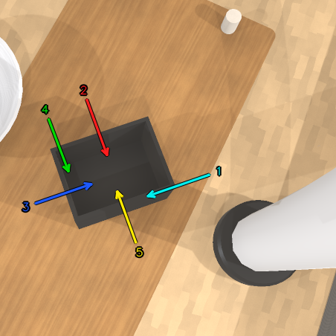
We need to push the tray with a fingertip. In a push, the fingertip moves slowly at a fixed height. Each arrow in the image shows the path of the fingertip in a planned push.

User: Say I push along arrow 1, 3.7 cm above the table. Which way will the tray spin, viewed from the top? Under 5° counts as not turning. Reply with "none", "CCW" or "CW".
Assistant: CW
